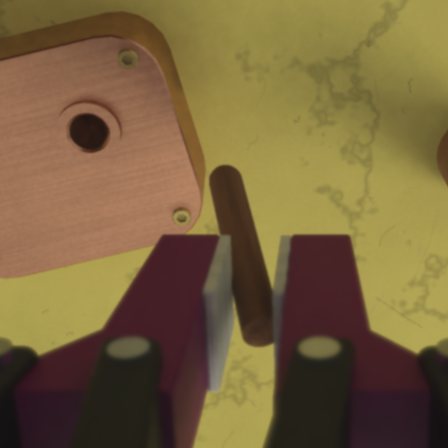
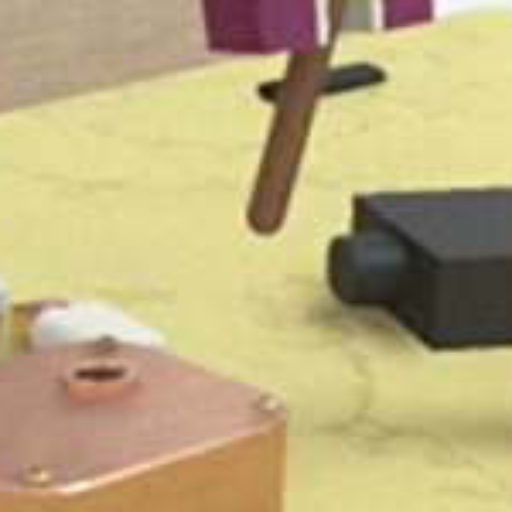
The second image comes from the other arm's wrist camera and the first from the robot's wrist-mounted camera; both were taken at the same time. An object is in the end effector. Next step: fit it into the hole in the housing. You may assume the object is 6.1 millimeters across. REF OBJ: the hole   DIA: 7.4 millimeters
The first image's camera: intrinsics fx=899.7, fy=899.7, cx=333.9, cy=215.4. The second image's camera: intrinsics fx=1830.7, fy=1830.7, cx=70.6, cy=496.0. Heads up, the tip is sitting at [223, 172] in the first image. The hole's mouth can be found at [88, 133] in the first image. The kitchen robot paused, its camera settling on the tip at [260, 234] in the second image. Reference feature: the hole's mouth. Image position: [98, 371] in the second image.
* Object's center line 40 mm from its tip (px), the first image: [260, 323]
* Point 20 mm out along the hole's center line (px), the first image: [71, 175]
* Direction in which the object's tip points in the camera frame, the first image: [-0.23, -0.60, 0.77]
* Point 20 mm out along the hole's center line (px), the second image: [100, 241]
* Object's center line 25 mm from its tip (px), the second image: [304, 74]
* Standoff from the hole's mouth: 18.1 mm
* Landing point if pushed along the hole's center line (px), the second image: [254, 348]
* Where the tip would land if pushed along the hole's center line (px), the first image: [225, 134]

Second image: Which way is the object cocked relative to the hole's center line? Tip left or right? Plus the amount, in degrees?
Left, 12°

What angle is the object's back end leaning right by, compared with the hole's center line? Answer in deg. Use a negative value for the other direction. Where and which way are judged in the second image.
12

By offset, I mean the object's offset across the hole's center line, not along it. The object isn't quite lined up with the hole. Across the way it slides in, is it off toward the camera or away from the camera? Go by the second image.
away

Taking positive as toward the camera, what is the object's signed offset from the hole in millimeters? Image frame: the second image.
-12.6 mm

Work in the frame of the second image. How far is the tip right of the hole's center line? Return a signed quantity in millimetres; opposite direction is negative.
23.6

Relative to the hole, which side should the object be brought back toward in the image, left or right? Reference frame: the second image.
Left

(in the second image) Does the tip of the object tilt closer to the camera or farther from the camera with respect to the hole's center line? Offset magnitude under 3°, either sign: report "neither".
Farther
